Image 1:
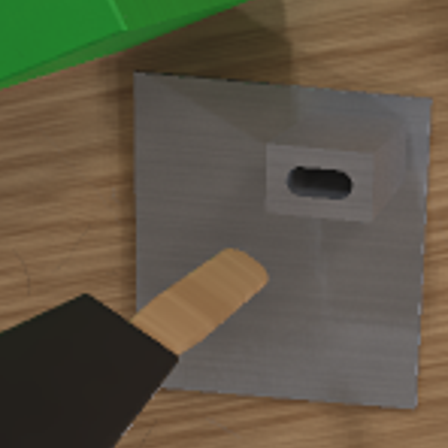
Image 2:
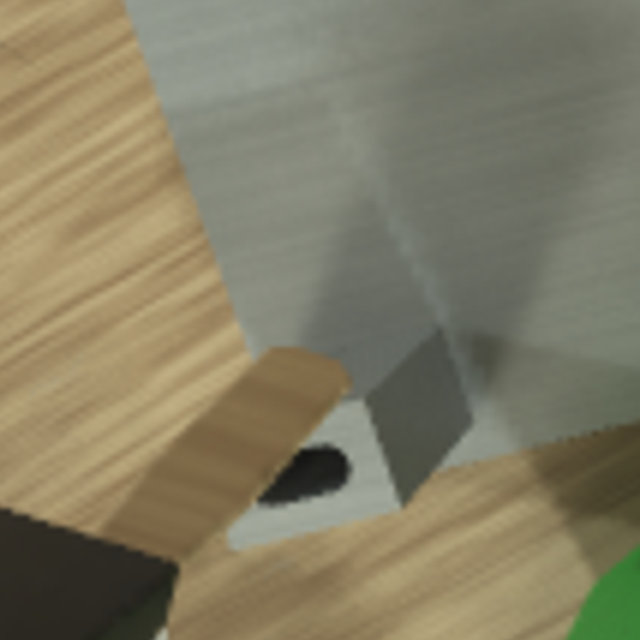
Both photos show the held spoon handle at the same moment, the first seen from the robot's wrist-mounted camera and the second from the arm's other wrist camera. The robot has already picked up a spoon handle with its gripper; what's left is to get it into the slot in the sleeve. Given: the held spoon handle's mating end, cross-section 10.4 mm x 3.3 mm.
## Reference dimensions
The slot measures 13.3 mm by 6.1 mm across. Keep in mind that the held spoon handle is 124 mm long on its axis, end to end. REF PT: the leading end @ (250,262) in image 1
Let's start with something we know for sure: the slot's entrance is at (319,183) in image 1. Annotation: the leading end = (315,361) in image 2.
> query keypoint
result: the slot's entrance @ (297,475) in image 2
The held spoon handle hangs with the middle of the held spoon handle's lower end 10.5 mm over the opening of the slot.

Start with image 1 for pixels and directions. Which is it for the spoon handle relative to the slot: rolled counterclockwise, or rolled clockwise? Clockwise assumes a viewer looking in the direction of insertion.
Clockwise
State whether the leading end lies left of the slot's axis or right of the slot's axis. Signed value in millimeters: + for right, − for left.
-11.9
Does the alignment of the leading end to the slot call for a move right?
Yes
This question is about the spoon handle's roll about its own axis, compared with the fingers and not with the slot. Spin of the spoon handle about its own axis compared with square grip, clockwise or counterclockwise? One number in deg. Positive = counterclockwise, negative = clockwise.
0
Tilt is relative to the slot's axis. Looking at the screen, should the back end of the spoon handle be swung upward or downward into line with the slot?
downward
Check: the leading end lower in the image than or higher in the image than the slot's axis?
Lower
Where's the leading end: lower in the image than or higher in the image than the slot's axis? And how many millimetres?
Lower, 13.6 mm
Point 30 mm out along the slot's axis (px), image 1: (279,221)
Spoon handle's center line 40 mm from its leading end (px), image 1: (179,318)
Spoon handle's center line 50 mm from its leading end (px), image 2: (163,524)
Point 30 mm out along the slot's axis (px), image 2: (211,559)
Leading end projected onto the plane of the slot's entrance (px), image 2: (341,339)
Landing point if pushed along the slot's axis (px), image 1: (265,248)
